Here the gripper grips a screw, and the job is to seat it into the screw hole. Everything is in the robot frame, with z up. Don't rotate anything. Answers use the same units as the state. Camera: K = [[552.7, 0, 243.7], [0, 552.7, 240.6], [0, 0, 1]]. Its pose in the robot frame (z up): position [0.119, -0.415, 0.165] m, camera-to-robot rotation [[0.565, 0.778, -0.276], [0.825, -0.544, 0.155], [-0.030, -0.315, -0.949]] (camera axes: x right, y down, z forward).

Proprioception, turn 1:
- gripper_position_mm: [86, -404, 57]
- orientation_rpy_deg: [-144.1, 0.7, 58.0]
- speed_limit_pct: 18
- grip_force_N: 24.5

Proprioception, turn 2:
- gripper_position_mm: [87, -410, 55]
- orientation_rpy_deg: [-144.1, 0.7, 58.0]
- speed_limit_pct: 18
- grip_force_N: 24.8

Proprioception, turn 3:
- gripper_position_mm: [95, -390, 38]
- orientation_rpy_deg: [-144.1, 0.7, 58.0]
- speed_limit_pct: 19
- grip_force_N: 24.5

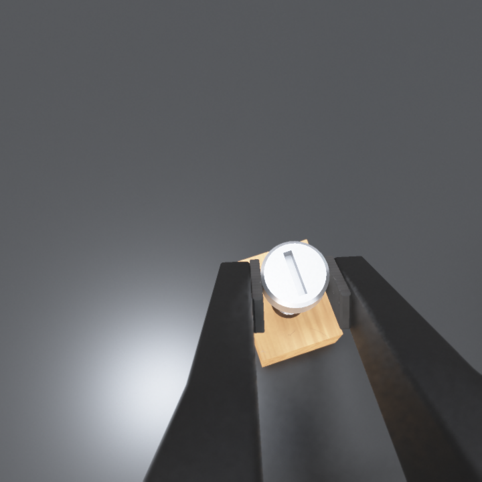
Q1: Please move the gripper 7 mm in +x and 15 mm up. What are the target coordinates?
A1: [102, -390, 53]
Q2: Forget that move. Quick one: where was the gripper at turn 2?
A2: [87, -410, 55]
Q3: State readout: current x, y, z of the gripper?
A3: [95, -390, 38]
